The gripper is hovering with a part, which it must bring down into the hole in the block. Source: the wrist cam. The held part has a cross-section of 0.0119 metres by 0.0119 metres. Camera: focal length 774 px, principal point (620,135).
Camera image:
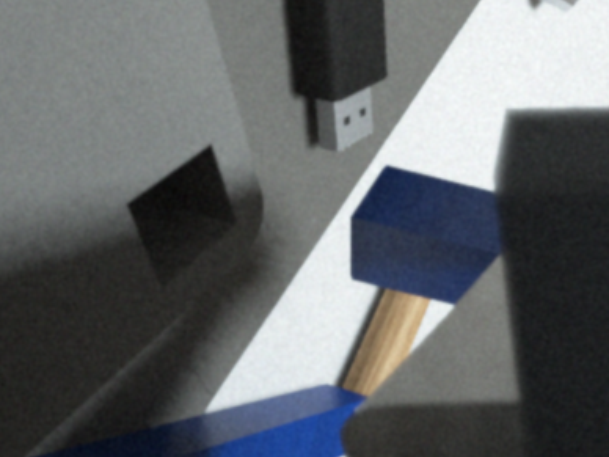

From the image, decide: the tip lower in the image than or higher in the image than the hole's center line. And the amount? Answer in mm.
Higher, 5 mm
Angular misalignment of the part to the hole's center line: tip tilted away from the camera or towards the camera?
Towards
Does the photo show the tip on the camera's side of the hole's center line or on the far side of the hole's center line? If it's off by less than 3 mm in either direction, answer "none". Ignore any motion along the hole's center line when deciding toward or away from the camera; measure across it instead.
Far side
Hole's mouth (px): (186,214)
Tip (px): (366,220)
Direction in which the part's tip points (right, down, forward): [-0.97, -0.24, 0.00]
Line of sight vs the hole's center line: 48.4°
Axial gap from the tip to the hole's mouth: 13 mm
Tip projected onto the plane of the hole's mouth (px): (288,201)
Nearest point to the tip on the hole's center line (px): (276,238)
